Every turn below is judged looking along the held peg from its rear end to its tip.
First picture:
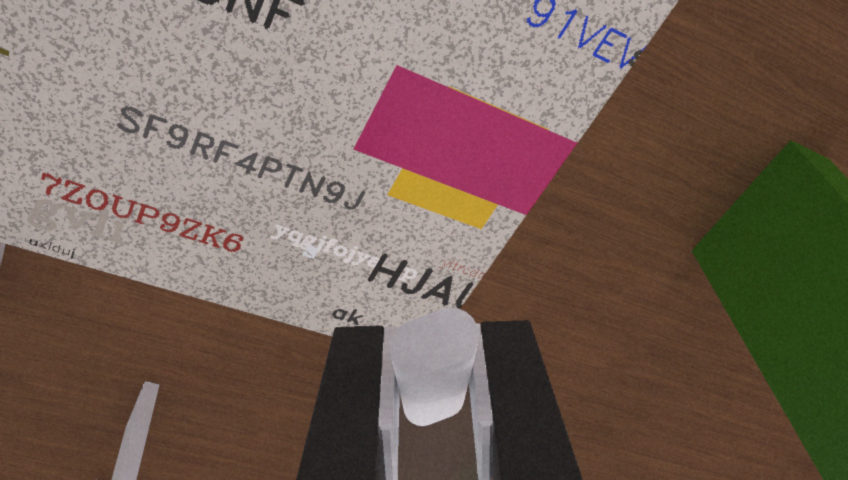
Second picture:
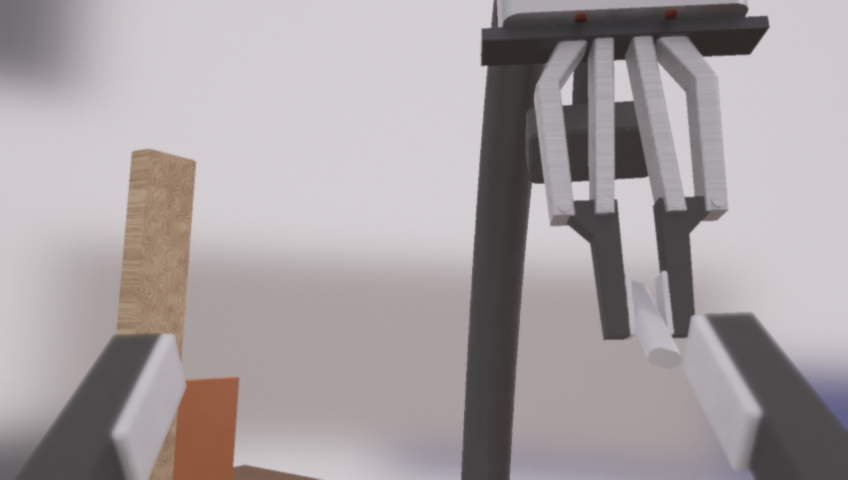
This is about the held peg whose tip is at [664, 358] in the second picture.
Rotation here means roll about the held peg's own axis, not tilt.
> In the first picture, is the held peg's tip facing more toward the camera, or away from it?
away
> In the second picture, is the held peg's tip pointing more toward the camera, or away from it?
toward
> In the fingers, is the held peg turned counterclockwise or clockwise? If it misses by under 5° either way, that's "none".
counterclockwise
